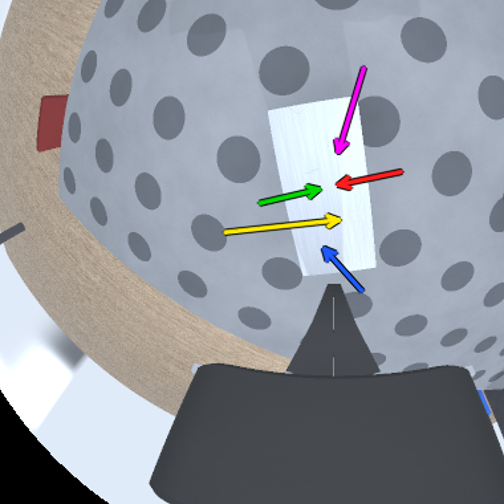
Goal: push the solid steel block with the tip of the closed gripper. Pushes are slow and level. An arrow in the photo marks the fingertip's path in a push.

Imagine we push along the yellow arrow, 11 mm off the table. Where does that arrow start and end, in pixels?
From (225, 232) to (338, 220)

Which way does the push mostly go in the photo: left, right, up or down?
right

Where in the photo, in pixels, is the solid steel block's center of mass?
(327, 190)

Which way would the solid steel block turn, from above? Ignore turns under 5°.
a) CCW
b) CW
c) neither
a
